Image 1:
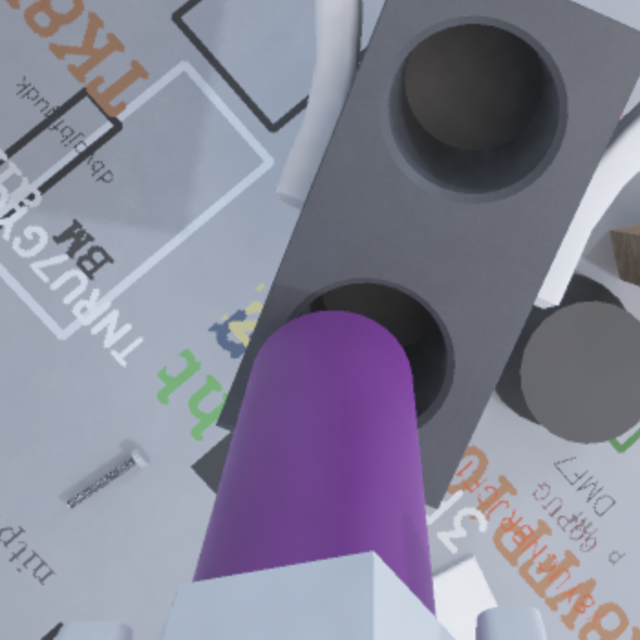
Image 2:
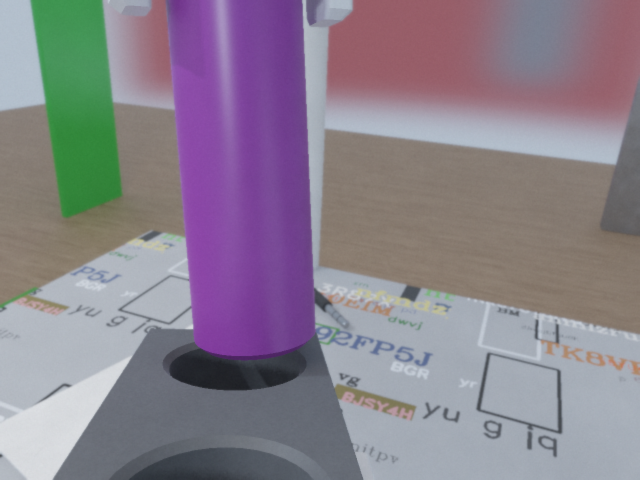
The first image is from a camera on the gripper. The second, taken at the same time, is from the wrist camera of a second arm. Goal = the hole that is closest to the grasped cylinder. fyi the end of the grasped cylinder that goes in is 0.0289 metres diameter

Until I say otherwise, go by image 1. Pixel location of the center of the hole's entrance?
x=365, y=362
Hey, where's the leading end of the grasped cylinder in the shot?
x=332, y=382
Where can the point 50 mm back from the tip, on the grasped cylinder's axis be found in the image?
x=318, y=540
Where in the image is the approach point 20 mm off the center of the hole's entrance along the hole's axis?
x=352, y=410
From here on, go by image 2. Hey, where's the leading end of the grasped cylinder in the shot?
x=256, y=338
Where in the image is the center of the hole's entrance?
x=236, y=360
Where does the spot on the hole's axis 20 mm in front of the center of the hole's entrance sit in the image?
x=239, y=276
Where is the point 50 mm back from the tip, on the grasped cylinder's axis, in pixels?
x=243, y=126
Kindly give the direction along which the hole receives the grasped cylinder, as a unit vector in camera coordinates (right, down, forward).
[-0.06, 0.99, 0.14]
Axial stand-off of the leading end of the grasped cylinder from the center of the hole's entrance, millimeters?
3.9 mm
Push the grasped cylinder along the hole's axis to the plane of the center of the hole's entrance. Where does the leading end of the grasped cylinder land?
x=255, y=354
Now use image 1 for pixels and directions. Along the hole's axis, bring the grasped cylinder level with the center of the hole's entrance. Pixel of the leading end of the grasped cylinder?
x=335, y=373
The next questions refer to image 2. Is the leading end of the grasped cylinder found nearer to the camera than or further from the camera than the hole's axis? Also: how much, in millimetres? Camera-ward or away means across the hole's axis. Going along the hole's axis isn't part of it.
Further, 4.2 mm
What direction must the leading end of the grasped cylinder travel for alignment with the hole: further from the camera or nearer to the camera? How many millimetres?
Nearer, 4.2 mm
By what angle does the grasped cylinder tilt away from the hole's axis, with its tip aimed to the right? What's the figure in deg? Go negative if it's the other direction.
6
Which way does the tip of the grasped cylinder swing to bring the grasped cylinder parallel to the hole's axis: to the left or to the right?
Left
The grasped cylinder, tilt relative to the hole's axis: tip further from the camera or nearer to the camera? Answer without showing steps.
Further
